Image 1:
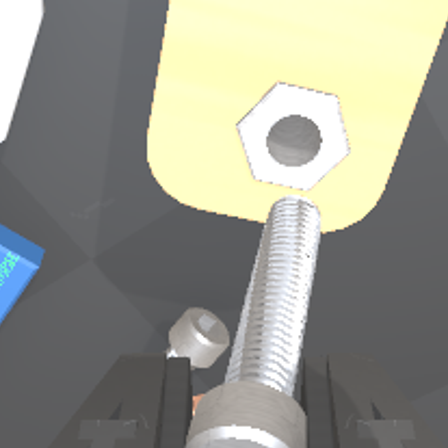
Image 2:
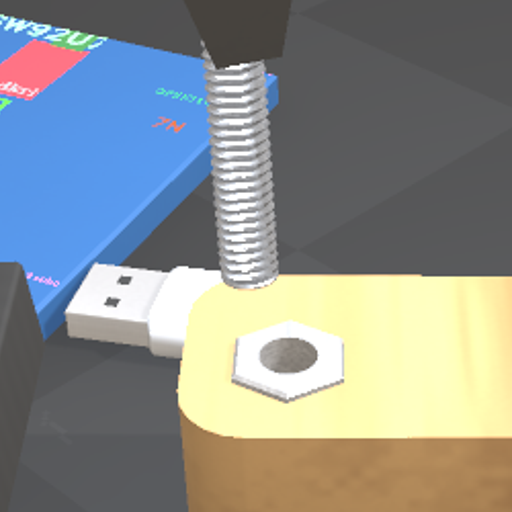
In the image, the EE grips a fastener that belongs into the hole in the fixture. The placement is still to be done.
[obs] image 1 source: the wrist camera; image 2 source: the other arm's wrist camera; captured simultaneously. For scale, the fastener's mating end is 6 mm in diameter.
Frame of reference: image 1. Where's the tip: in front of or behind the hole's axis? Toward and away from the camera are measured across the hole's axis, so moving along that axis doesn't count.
behind
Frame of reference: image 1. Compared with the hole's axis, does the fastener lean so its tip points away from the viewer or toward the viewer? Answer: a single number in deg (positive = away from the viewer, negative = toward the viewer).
1.0
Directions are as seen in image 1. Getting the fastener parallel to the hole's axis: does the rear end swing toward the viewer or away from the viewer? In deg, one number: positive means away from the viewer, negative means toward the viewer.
1.0
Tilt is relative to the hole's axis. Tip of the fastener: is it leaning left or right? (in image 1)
Right.
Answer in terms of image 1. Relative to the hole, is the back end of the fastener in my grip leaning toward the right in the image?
No
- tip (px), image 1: [295, 218]
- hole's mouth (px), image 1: [294, 141]
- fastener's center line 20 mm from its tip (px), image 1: [271, 329]
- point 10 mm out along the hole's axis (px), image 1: [297, 184]
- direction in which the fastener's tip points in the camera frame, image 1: [0.15, -0.67, 0.73]
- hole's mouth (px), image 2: [288, 355]
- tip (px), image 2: [249, 277]
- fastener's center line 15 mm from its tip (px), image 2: [239, 140]
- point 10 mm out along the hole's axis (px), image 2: [285, 278]
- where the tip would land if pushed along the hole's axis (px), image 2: [254, 359]
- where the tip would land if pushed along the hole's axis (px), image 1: [291, 171]
